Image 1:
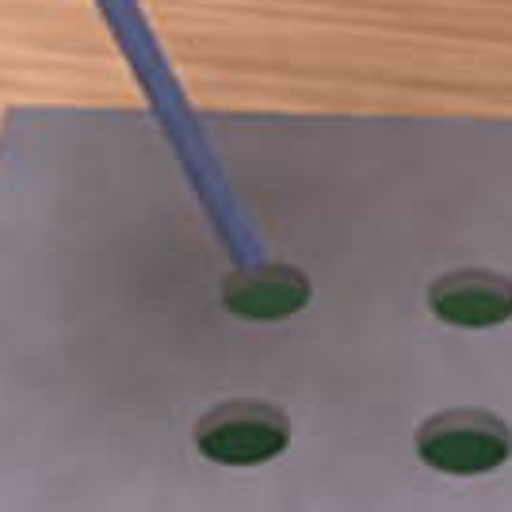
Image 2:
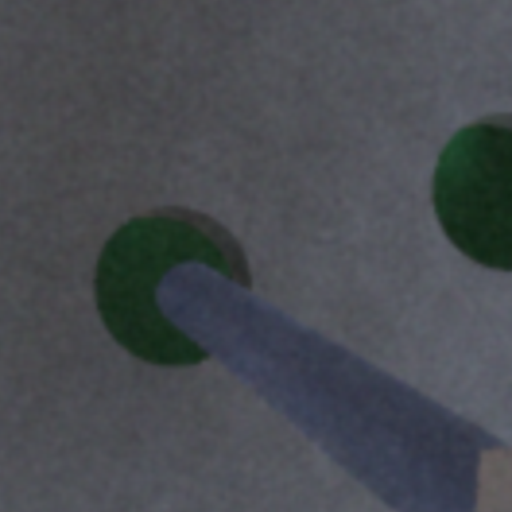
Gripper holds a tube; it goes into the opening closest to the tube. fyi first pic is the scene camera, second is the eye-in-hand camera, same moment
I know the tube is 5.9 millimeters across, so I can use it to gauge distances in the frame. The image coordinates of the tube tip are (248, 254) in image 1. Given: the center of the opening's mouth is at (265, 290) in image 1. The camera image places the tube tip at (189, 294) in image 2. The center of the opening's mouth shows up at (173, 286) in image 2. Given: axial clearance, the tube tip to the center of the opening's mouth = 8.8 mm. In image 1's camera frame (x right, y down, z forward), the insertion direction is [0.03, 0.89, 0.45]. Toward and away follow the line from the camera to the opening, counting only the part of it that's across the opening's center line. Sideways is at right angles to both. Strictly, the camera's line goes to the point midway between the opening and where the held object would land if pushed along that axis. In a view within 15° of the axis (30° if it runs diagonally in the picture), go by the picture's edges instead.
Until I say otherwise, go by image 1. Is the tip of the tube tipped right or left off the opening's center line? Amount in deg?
17° right
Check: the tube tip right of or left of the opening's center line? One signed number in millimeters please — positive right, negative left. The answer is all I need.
-2.5
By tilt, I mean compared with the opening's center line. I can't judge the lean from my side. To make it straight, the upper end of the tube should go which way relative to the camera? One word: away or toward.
away
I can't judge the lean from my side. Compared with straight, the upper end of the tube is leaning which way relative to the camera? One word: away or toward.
toward
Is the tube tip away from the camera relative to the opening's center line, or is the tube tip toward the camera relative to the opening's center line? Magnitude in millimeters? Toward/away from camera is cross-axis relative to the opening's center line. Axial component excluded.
1.6 mm toward
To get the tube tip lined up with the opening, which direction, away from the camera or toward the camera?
Away
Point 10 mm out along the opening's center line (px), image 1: (263, 242)
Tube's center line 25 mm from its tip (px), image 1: (197, 157)
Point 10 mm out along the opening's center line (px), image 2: (211, 265)
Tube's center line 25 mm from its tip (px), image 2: (230, 323)
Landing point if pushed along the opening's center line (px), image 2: (157, 311)
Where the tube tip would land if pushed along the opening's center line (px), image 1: (250, 297)
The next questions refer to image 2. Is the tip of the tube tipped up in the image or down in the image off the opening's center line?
Up
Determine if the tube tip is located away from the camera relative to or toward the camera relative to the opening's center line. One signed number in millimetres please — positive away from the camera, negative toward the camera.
-2.6
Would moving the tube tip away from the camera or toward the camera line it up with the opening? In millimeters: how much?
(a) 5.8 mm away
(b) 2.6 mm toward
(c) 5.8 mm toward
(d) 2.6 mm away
d
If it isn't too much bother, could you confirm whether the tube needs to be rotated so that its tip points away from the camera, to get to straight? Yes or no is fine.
No
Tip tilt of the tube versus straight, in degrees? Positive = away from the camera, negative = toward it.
+19°
